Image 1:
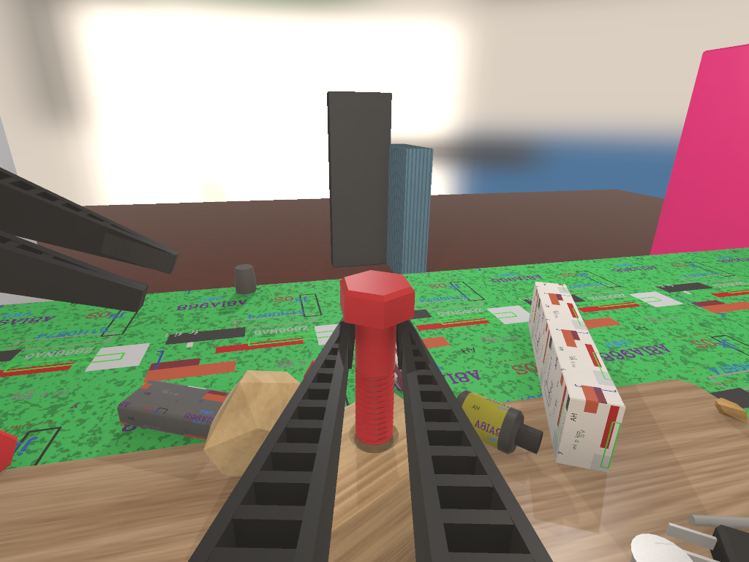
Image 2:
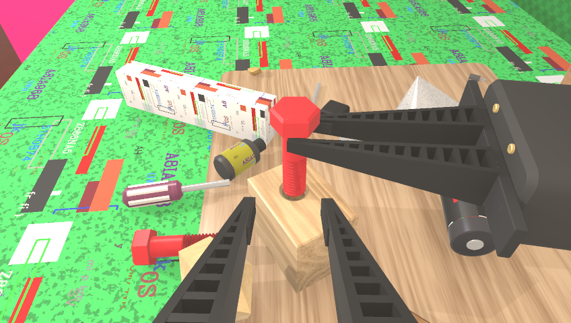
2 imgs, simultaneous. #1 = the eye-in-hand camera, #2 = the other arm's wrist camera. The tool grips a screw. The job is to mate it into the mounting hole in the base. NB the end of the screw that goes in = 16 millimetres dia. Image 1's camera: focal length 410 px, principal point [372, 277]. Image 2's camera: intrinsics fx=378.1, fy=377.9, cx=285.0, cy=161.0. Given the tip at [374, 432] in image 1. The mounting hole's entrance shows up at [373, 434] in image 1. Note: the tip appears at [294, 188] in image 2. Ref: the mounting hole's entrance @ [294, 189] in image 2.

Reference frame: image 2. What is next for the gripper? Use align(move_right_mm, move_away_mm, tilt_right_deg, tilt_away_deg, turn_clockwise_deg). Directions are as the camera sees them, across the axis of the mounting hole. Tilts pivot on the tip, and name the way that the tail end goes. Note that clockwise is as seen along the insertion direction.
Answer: align(-0.1, 0.0, 0, 0, 0)
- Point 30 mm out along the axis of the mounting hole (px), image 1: [374, 373]
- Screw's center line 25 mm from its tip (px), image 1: [374, 381]
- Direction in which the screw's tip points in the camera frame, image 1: [-0.01, 0.93, 0.35]
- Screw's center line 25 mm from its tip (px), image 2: [294, 162]
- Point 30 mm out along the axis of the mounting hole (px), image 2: [294, 157]
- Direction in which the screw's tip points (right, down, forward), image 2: [0.01, 0.72, 0.69]
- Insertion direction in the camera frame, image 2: [0.01, 0.72, 0.69]
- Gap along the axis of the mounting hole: 1.2 mm
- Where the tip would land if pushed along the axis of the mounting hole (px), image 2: [294, 189]
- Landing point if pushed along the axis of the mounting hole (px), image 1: [373, 434]
